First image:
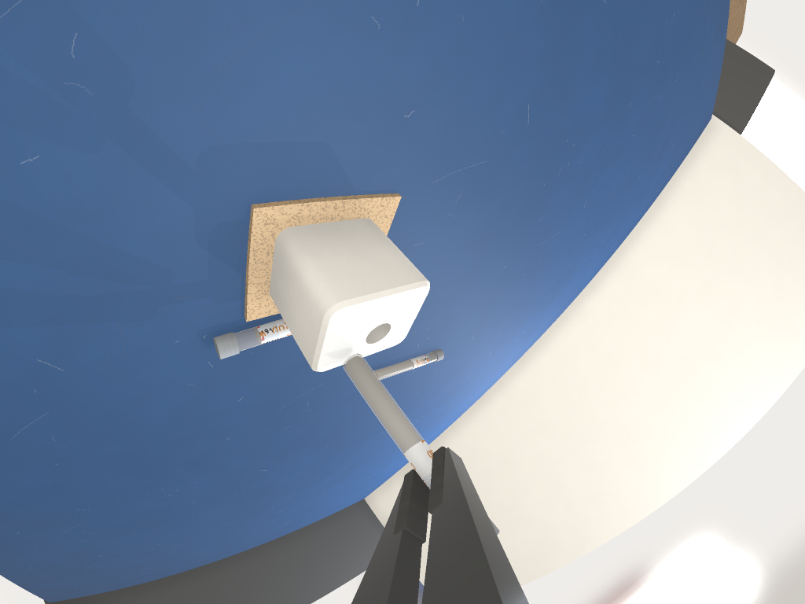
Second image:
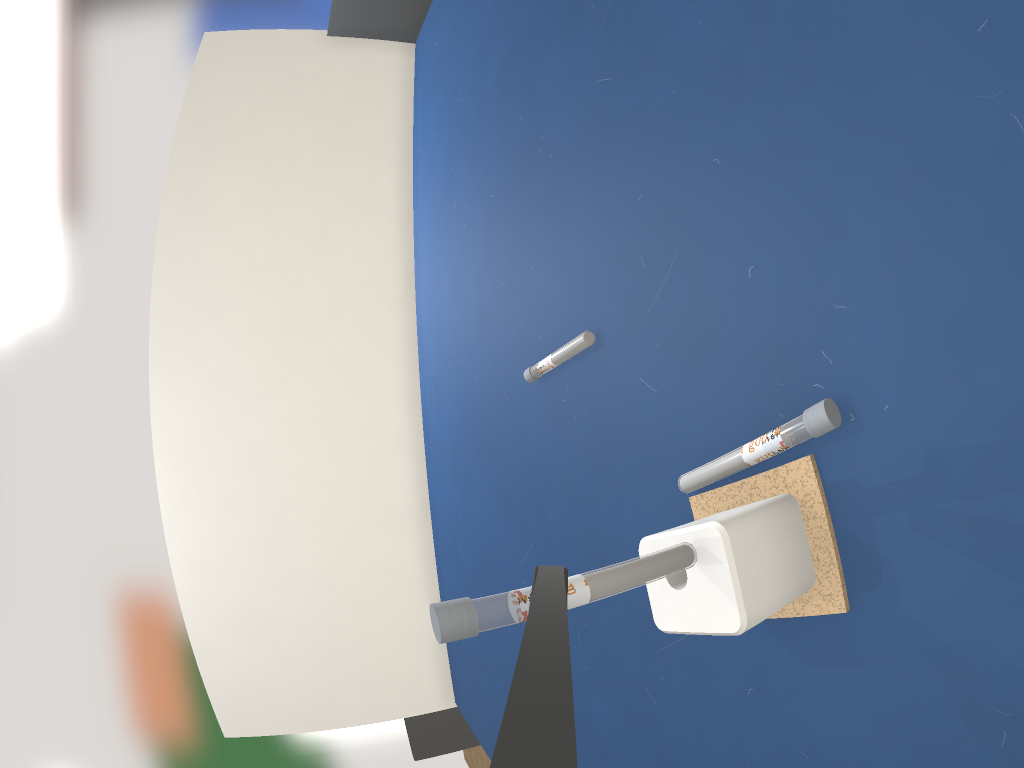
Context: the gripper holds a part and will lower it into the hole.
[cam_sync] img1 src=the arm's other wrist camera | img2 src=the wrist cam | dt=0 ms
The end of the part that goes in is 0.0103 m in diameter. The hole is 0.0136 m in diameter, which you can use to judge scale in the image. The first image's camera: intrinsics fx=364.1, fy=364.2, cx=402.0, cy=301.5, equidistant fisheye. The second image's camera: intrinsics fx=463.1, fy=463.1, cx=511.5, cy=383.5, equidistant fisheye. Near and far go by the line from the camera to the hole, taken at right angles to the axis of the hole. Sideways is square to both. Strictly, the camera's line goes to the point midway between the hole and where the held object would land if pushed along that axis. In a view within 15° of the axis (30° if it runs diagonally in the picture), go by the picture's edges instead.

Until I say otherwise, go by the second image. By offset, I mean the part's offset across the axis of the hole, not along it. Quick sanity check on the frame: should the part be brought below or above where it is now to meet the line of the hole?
Below
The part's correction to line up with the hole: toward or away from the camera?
Away
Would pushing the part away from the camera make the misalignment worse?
No
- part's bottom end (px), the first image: [351, 360]
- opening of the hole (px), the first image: [378, 333]
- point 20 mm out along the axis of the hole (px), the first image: [403, 366]
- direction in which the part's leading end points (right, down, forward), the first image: [-0.57, -0.68, 0.45]
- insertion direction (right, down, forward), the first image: [-0.57, -0.68, 0.46]
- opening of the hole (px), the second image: [675, 574]
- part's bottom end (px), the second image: [688, 554]
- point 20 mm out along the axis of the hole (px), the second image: [637, 588]
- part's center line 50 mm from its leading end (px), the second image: [575, 591]
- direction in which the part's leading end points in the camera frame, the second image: [0.92, -0.05, 0.39]
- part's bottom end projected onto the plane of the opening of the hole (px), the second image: [695, 551]
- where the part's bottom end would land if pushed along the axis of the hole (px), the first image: [347, 354]
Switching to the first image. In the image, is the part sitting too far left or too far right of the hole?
Left
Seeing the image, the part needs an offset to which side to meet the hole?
The right
